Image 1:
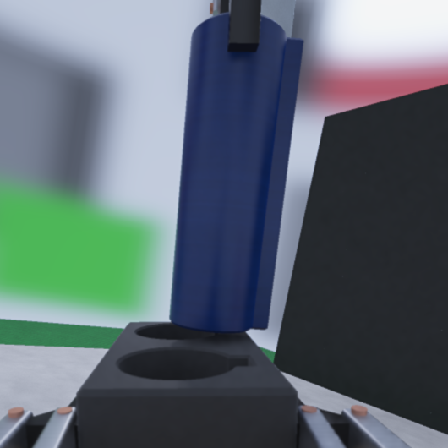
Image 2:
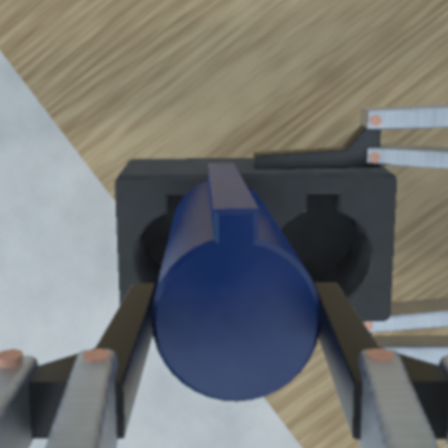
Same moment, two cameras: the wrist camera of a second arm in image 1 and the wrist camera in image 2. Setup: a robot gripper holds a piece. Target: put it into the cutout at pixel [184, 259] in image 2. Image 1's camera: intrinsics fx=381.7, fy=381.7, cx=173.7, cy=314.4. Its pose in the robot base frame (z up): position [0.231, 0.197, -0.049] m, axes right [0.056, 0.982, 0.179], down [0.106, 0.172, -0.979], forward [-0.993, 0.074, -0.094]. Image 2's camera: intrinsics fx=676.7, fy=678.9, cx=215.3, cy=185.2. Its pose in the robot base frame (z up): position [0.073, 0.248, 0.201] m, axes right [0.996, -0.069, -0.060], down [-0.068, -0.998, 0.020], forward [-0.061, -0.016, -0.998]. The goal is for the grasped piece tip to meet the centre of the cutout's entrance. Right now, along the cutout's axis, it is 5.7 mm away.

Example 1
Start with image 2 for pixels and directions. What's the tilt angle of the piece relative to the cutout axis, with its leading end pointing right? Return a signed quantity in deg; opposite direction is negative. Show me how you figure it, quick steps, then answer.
Leading end at (221, 226)
50 mm back along its center line: (225, 254)
If it were straight, that would be at (222, 267)
The difference has a component of 2.1 px right
At about 3.08 px/mm, that's 2.1 / 3.08 = 0.7 mm
Its back end leans asin(0.7 / 50) = 1° that way, so its leading end points left
So: -1
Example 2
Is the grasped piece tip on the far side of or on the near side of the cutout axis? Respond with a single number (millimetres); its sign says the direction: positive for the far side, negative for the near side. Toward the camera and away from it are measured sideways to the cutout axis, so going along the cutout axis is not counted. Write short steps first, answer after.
Image 2: leading end at (221, 226), cutout at (184, 259)
Image 1: leading end at (210, 324), cutout at (177, 330)
Let g be the gap along the axis, d the offset away from image 2's camera, and s the offset to the right in image 2
s ≈ 14.0 mm
In image 2 it looks -14.8 mm out along the axis: 0.32 g + 0.95 d - 0.07 s = -14.8
In image 1 it looks 2.7 mm out along the axis: 0.98 g + 0.01 d - 0.19 s = 2.7
Solving: g = 5.6 mm, d = -16.4 mm
So: -16.4
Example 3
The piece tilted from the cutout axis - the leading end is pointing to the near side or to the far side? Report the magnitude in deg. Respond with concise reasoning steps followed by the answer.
Leading end at (221, 226)
50 mm back along its center line: (225, 254)
If it were straight, that would be at (222, 267)
The difference has a component of 13.6 px to the near side
At about 2.95 px/mm, that's 13.6 / 2.95 = 4.6 mm
Its back end leans asin(4.6 / 50) = 5° that way, so its leading end points to the far side
So: 5° to the far side
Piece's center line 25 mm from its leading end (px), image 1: (215, 269)
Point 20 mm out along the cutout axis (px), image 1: (176, 290)
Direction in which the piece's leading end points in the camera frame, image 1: [-0.08, 0.98, 0.17]
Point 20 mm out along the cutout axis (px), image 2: (182, 276)
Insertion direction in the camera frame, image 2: [0.00, -0.21, 0.98]
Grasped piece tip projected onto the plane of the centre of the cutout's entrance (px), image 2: (221, 222)
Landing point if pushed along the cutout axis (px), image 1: (210, 336)
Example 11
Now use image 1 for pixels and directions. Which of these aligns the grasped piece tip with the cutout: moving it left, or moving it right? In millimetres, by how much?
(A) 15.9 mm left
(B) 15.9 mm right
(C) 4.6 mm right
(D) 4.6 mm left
A
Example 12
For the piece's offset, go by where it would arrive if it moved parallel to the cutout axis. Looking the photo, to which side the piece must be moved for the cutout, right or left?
Left
